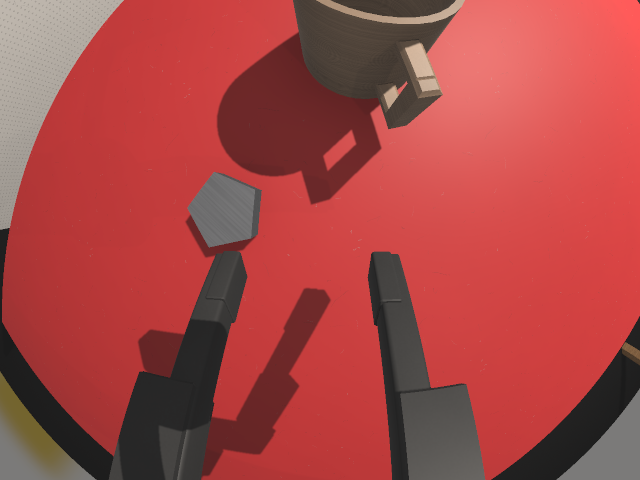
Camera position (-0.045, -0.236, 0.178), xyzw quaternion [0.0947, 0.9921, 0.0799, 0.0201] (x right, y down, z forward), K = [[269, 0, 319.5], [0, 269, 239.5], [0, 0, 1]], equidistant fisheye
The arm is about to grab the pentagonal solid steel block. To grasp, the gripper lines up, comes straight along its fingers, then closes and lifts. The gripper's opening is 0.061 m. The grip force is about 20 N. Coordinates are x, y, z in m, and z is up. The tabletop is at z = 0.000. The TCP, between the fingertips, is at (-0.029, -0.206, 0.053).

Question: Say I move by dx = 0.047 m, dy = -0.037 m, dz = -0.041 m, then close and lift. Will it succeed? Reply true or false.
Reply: true

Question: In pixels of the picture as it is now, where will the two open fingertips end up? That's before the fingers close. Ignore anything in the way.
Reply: (187, 208) and (273, 205)
